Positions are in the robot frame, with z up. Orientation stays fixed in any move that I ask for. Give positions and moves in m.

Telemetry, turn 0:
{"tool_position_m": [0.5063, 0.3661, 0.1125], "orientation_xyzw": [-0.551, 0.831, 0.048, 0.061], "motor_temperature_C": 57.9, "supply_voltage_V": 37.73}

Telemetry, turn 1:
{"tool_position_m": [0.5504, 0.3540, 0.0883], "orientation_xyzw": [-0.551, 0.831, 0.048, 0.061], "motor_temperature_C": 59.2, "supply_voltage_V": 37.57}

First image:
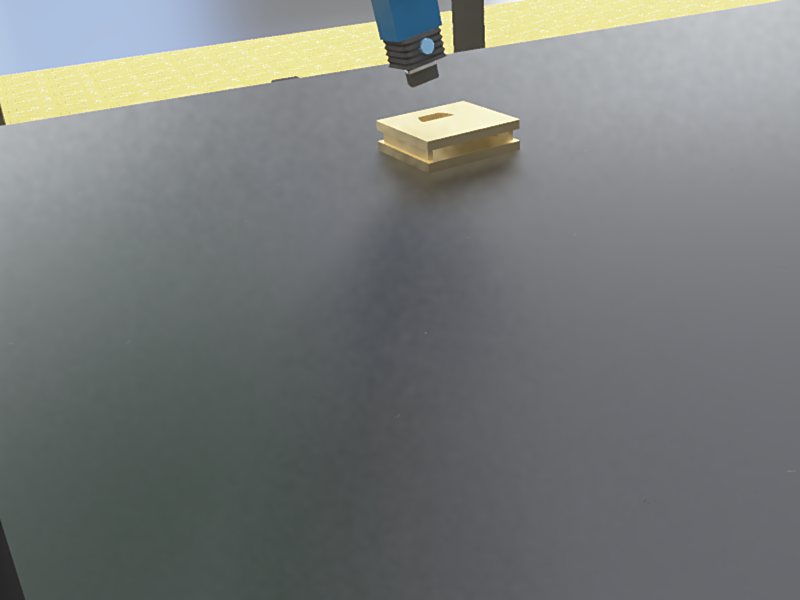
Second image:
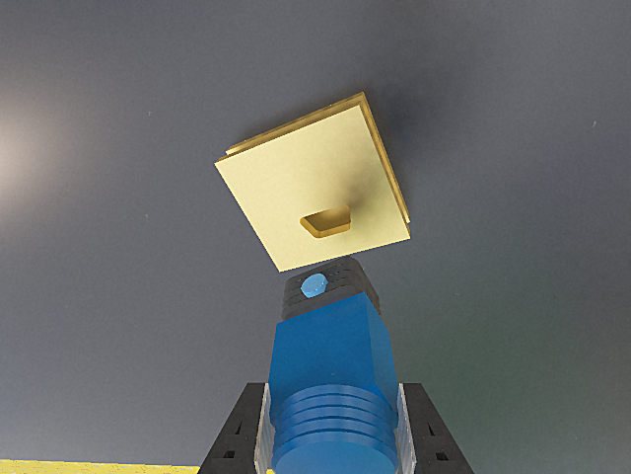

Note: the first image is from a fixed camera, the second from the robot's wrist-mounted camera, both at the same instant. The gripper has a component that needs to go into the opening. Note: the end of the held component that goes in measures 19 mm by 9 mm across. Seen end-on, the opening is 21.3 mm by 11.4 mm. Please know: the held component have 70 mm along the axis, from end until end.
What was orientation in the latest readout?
[-0.551, 0.831, 0.048, 0.061]
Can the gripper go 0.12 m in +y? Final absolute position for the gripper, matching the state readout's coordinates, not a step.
[0.5504, 0.4740, 0.0883]
